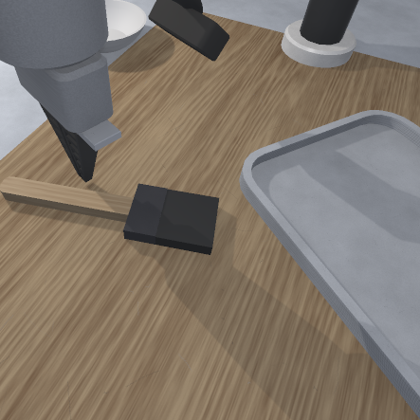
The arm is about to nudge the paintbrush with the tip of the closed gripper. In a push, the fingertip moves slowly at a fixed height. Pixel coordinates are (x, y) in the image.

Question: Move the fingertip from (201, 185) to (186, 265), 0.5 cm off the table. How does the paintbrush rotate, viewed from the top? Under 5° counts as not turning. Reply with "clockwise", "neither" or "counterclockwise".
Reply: clockwise
